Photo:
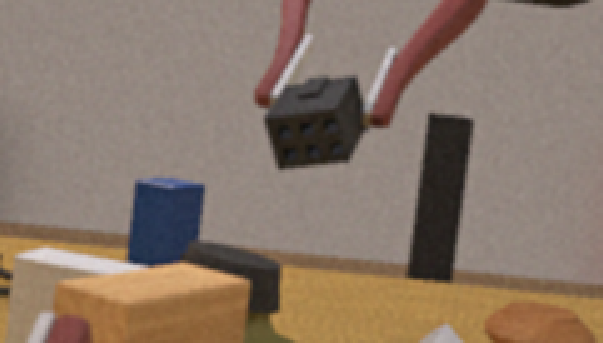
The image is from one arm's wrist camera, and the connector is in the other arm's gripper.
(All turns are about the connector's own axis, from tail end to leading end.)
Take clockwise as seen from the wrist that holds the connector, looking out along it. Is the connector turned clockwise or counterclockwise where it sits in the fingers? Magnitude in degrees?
18.6° clockwise
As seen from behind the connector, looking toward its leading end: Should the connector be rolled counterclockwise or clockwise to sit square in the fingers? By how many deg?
18.6° counterclockwise
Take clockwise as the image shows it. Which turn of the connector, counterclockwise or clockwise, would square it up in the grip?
clockwise
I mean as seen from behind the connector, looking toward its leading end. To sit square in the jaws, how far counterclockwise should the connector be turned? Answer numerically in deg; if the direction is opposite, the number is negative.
18.6
